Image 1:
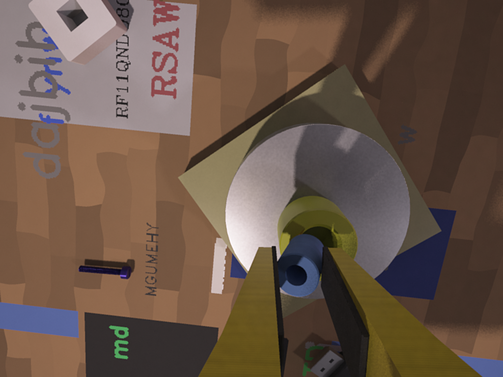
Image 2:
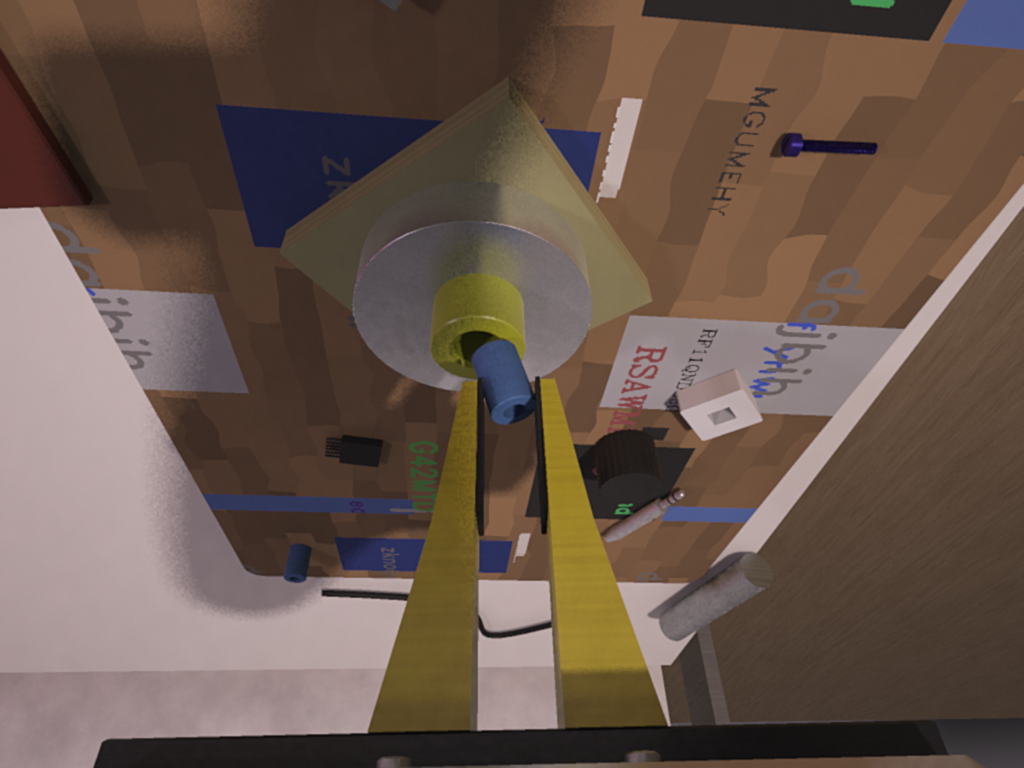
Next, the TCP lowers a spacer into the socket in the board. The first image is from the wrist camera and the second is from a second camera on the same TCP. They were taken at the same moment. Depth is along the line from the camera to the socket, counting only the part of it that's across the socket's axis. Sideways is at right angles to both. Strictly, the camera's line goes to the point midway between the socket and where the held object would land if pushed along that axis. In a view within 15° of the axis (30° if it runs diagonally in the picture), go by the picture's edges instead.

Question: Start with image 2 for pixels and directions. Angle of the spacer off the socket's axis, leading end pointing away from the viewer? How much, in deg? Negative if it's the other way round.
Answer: -4
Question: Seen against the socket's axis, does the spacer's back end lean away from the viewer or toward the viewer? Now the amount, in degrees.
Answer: 4° away
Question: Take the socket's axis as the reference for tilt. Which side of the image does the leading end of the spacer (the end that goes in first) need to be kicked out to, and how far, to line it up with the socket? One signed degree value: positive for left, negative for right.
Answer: -16°
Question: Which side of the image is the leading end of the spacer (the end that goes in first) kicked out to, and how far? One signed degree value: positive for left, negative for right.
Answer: 16°
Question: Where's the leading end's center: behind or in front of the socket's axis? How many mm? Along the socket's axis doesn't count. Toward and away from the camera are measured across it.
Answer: 1.1 mm in front
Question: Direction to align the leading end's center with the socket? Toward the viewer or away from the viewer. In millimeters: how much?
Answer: 1.1 mm away
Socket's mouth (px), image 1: [318, 246]
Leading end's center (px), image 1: [306, 252]
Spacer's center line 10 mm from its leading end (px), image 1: [300, 265]
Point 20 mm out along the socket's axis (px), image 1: [332, 280]
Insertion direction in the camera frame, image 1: [0.05, -0.22, 0.97]
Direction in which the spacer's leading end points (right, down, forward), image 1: [0.32, -0.13, 0.94]
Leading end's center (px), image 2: [494, 355]
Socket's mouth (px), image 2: [477, 350]
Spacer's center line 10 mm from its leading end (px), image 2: [506, 388]
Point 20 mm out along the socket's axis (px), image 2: [476, 415]
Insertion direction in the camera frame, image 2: [-0.02, -0.77, 0.63]
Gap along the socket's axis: 2.7 mm
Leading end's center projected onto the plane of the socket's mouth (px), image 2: [494, 347]
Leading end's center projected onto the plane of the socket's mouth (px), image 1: [304, 248]
